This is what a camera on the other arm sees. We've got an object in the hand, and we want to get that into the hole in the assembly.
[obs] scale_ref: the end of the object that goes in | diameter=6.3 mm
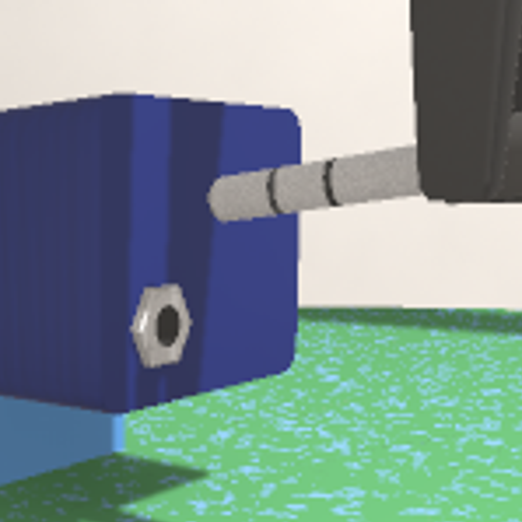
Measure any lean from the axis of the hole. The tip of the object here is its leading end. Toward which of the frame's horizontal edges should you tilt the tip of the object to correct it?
Toward the top edge
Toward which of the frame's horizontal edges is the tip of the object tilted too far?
Toward the bottom edge
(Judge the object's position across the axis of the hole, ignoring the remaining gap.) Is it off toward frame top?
Yes
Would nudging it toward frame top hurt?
Yes
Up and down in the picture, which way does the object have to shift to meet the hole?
Down
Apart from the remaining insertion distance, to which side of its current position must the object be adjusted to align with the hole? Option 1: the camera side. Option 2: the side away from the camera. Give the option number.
2
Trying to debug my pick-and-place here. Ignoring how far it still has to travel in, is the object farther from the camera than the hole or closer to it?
Closer
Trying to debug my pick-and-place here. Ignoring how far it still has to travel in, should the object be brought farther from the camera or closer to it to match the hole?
Farther
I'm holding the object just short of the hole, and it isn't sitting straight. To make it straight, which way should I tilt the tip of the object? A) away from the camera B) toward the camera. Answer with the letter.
A
